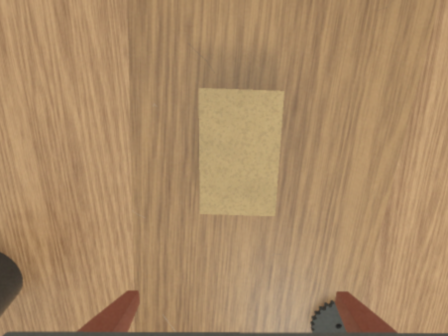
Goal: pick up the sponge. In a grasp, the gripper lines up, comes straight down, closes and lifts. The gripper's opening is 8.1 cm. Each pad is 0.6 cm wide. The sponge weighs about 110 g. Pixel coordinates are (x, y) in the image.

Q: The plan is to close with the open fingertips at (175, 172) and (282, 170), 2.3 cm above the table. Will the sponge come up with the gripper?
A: Yes.
